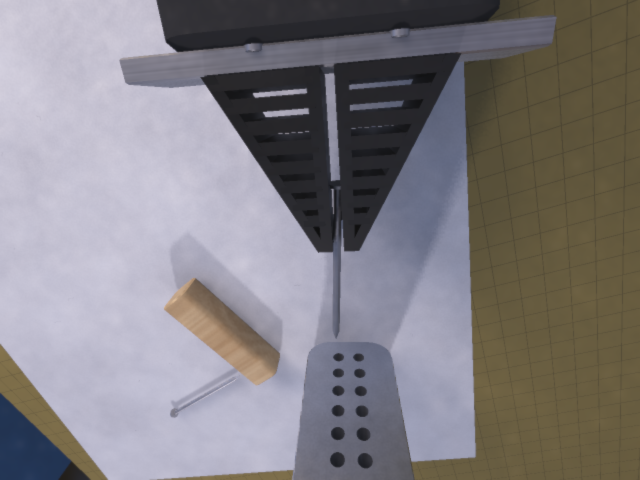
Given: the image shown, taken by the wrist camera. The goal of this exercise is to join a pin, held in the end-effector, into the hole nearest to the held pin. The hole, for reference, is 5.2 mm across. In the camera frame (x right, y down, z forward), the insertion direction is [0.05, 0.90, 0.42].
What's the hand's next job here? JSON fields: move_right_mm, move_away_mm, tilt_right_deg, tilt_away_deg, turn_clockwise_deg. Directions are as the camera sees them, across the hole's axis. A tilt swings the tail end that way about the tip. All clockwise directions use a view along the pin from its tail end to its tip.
{"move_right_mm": 0.3, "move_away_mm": -1.2, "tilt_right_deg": -2, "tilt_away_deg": 2, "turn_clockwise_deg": 0}
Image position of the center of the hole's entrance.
(338, 390)
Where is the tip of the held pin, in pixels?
(335, 338)
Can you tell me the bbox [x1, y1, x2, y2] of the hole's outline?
[332, 385, 344, 395]
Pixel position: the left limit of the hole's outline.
(332, 390)
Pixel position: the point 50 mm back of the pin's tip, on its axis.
(337, 222)
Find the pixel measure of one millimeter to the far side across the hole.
2.0
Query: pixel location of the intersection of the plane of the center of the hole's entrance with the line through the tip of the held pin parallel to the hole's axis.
(337, 388)
